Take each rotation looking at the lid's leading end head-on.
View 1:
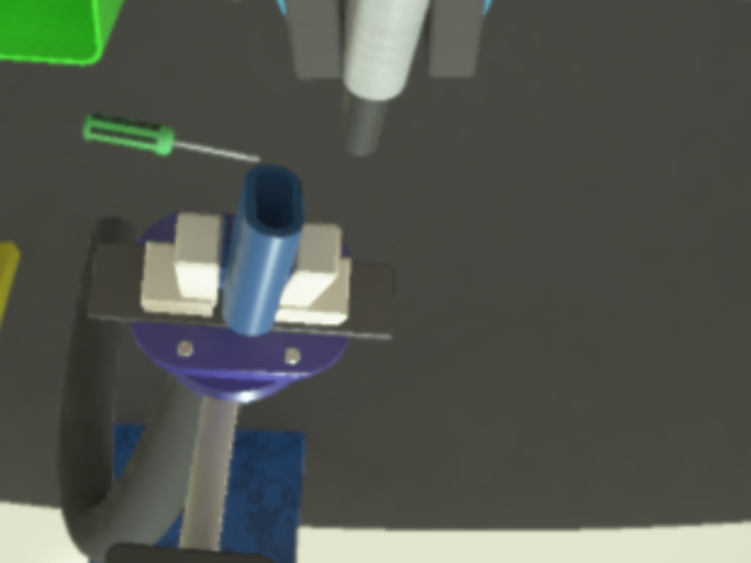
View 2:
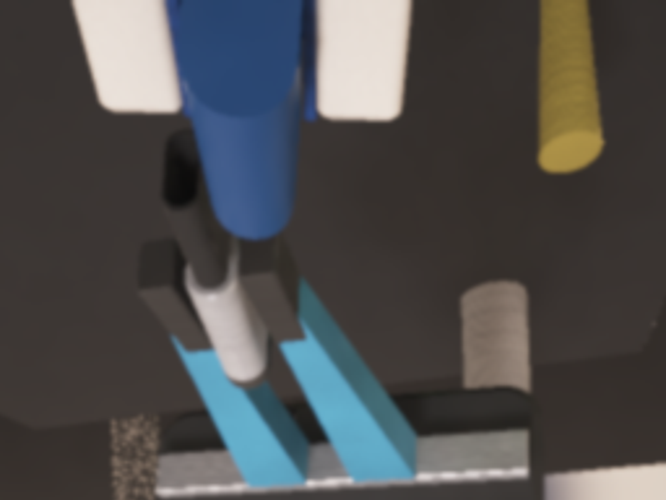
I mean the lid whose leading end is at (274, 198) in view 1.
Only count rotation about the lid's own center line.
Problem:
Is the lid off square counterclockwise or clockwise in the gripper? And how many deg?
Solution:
counterclockwise, 3°
